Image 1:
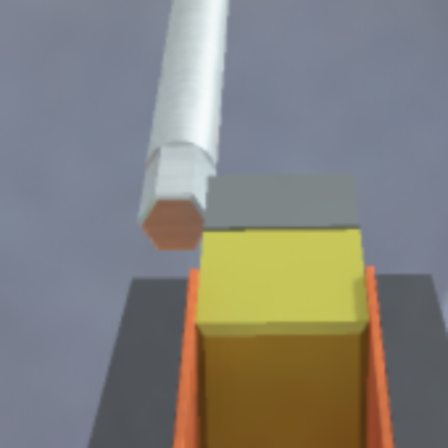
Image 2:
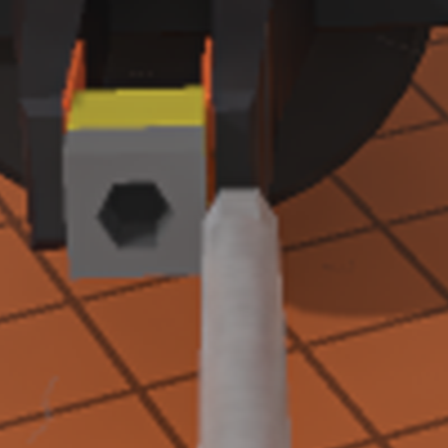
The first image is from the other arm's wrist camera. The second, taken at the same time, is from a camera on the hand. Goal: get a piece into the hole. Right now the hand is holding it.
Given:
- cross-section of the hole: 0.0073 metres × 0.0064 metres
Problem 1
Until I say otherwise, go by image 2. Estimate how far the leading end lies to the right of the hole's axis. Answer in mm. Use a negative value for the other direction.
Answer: 10
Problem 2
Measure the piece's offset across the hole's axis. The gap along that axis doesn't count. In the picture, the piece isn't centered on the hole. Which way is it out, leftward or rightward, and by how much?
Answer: Rightward, 10 mm
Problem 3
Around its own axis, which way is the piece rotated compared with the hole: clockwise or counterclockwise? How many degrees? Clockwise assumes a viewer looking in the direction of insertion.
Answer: 0 deg
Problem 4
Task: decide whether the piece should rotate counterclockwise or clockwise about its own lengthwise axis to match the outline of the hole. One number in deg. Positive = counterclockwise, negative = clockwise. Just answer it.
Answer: 0
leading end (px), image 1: (174, 224)
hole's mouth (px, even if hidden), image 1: (281, 234)
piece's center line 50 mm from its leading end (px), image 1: (198, 15)
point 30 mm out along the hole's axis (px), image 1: (280, 92)
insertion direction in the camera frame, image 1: [0.02, 0.34, -0.94]
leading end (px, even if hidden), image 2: (240, 219)
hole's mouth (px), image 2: (135, 215)
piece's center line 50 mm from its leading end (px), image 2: (244, 414)
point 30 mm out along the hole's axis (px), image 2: (124, 321)
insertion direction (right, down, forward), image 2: [-0.05, -0.37, 0.93]
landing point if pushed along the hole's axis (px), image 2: (240, 212)
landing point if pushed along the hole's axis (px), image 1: (173, 236)
